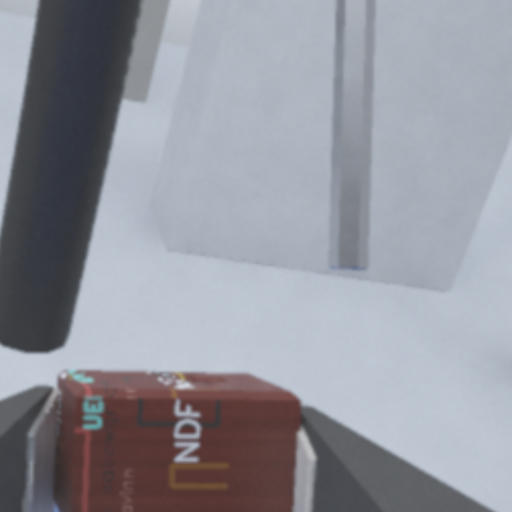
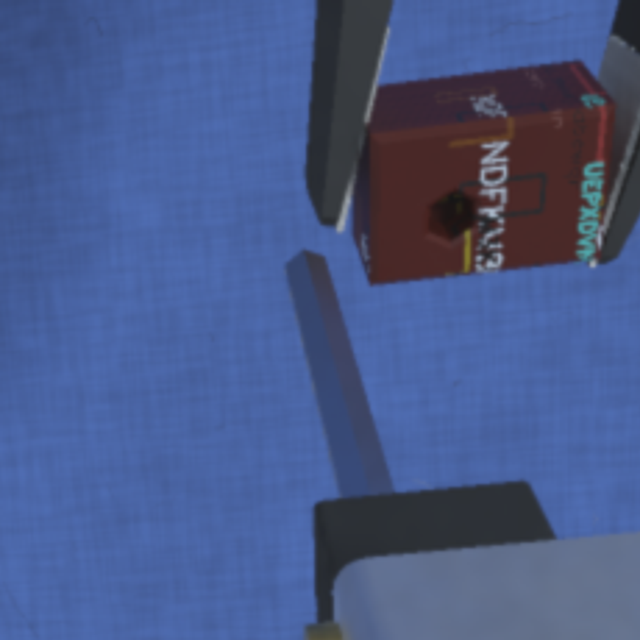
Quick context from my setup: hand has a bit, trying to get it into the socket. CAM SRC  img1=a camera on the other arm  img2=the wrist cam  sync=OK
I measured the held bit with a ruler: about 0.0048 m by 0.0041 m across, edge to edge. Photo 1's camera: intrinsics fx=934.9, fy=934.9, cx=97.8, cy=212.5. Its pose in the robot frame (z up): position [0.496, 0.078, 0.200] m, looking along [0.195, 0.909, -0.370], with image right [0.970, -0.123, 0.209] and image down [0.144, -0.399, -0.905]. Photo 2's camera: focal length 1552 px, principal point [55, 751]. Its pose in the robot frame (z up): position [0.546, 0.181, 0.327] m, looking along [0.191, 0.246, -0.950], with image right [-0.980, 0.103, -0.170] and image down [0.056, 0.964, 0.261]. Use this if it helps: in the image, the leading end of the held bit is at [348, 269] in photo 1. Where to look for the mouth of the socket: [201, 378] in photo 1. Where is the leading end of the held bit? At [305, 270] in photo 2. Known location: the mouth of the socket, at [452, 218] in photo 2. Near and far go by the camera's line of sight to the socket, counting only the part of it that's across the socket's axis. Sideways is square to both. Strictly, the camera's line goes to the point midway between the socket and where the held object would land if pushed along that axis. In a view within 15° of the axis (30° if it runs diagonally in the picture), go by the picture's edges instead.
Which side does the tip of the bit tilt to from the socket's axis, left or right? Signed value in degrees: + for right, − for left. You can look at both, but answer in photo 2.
0
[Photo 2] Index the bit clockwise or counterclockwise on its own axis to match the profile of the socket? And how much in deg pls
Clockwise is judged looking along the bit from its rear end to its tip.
Clockwise, 5 degrees
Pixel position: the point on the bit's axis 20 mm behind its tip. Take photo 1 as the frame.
[352, 106]
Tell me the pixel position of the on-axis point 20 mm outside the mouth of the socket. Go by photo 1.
[207, 213]
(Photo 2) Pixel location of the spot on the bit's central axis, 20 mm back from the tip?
[329, 357]
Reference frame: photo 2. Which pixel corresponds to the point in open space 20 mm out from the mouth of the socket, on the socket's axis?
[489, 295]
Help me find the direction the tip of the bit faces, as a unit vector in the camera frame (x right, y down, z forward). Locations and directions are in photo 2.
[0.01, -0.64, 0.76]
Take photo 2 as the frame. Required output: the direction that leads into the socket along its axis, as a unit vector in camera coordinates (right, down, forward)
[0.01, -0.64, 0.76]
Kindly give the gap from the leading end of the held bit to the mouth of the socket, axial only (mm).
14 mm
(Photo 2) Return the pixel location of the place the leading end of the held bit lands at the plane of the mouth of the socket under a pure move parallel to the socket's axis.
[291, 218]
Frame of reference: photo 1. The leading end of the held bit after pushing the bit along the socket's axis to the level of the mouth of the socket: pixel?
[344, 383]
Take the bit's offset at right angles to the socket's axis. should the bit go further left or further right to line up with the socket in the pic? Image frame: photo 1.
further left
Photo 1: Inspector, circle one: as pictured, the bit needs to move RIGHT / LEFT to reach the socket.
Left
